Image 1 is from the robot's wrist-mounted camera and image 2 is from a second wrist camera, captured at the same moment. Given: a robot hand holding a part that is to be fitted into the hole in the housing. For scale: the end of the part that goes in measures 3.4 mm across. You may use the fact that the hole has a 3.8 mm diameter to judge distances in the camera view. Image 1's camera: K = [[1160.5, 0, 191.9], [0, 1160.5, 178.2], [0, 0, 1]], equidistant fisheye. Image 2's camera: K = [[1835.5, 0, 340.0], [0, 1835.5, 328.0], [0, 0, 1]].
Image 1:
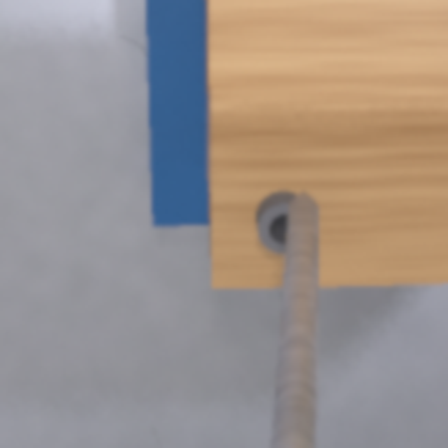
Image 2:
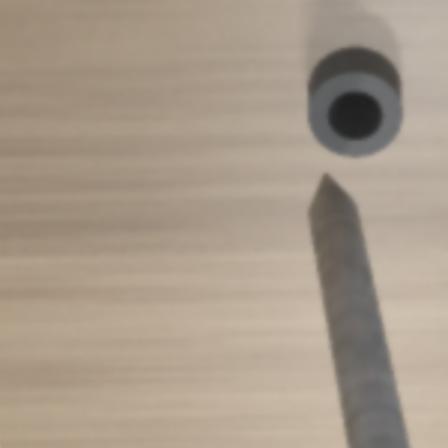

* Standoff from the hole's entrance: 0.2 mm
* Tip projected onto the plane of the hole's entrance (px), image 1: (303, 192)
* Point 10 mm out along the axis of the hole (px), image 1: (292, 264)
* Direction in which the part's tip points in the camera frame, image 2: [-0.10, -0.56, 0.82]

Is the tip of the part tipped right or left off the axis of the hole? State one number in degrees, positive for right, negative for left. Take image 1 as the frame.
6
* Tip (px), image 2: (325, 176)

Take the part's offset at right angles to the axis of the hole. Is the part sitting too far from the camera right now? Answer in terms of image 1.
No
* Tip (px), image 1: (303, 193)
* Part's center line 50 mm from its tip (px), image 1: (294, 427)
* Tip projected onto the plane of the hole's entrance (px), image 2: (325, 175)
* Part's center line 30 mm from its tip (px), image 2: (376, 436)
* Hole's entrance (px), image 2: (355, 115)
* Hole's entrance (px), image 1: (285, 229)
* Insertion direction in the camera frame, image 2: [0.00, -0.56, 0.83]
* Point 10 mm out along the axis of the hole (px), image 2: (356, 188)

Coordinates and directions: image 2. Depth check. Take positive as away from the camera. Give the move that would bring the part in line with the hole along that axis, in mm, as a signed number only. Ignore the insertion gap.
-4.6

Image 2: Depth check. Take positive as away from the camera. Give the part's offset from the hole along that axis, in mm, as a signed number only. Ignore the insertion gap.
+4.6
